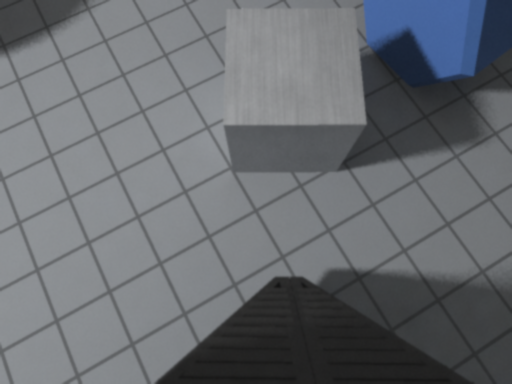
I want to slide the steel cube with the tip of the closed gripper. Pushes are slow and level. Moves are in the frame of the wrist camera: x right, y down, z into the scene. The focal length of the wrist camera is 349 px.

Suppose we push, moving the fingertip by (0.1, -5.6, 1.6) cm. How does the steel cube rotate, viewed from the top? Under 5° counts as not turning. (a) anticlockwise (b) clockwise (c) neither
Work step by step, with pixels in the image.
The push goes from (288, 295) to (286, 133).
In the image, it goes mostly up.
The center of mass is at (287, 99). Projected to the push's height, it's at (285, 113).
The push's line passes through the center of mass.
Pushing up, through the center of mass, slides it with almost no turn.
Answer: c
